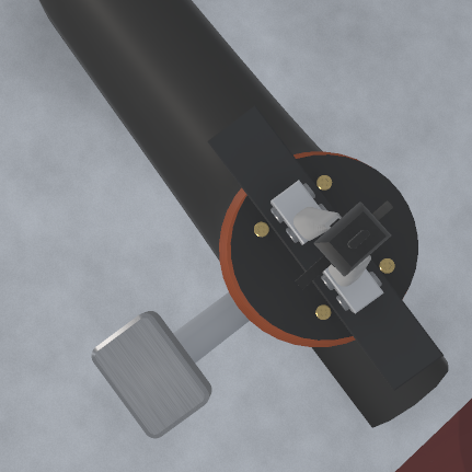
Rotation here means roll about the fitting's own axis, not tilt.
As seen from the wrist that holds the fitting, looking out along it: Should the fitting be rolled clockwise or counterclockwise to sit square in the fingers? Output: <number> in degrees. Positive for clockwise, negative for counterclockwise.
-5.3
